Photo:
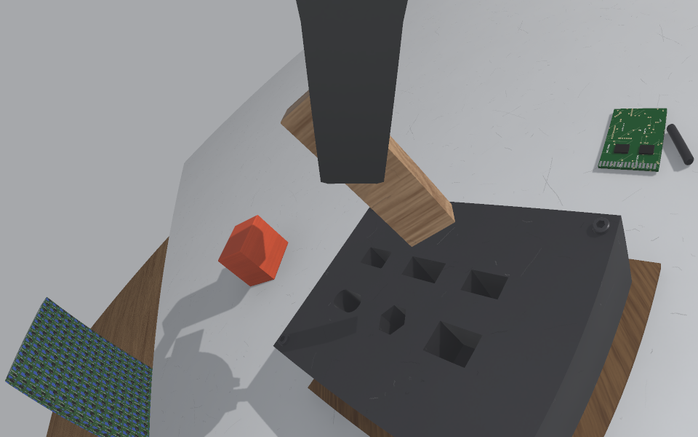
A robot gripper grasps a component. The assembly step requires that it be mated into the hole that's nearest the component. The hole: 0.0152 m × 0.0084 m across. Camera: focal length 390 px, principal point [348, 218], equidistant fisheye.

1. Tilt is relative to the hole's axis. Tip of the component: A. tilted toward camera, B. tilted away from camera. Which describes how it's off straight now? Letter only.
A
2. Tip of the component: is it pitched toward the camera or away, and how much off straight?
Toward, 4°
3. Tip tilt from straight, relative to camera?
4° toward the camera.
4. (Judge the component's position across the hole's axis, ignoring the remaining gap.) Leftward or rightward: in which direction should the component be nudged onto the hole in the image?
Rightward
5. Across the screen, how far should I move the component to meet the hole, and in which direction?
2.2 mm to the right
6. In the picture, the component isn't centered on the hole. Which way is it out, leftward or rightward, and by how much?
Leftward, 2.2 mm
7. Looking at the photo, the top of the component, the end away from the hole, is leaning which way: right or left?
left
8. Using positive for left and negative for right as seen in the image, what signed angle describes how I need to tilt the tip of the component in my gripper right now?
5°
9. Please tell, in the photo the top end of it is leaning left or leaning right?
left
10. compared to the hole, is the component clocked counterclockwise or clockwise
counterclockwise
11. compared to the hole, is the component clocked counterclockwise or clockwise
counterclockwise
